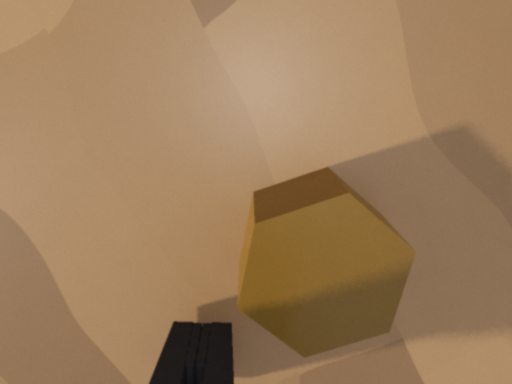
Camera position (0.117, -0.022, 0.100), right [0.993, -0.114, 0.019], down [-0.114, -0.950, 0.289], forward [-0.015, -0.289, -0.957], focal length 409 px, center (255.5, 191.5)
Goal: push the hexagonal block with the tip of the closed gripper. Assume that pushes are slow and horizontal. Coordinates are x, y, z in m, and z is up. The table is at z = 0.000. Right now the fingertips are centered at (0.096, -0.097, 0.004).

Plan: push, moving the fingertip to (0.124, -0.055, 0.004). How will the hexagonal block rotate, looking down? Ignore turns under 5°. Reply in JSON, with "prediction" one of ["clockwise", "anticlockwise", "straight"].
{"prediction": "clockwise"}
